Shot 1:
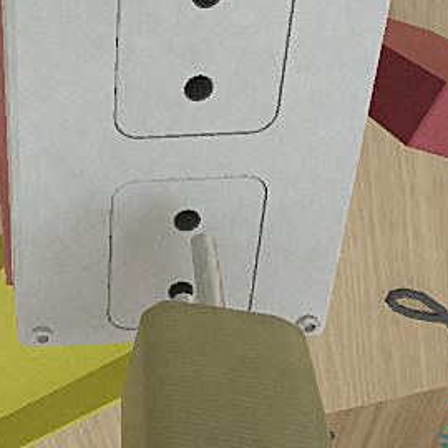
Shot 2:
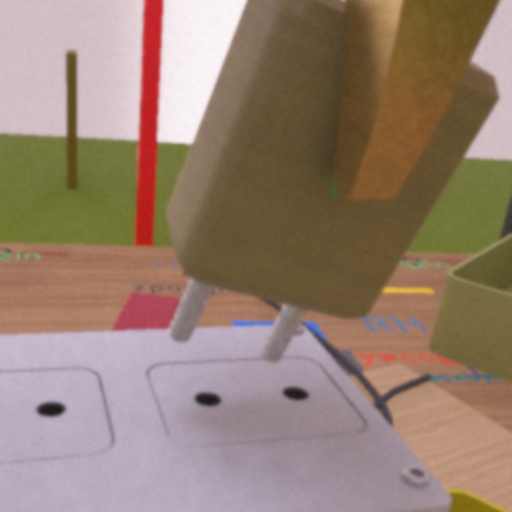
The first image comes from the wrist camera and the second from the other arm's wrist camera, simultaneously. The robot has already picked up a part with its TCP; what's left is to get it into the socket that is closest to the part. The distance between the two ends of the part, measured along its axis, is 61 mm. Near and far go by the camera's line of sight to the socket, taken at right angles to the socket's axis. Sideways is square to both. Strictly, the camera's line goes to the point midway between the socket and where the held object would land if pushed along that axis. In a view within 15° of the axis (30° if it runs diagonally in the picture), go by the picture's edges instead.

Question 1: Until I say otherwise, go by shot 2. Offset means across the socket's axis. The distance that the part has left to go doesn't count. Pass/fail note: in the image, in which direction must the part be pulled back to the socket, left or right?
Right

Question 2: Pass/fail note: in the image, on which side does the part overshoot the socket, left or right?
Left

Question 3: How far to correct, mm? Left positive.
-6.5 mm

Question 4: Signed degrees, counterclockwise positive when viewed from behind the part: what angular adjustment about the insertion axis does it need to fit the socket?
+3

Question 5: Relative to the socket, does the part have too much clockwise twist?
Yes.

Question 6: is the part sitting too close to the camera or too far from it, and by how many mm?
too close to the camera, 5.4 mm

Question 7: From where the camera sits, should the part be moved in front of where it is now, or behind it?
behind

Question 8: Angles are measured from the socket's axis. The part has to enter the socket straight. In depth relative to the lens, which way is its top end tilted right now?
Toward the lens

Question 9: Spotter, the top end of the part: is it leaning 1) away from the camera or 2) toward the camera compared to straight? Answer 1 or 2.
2

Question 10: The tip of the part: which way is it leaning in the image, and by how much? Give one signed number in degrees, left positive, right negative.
17°

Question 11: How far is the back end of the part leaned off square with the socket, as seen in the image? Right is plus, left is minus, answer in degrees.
17°

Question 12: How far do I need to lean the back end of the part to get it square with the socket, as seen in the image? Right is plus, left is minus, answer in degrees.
-17°
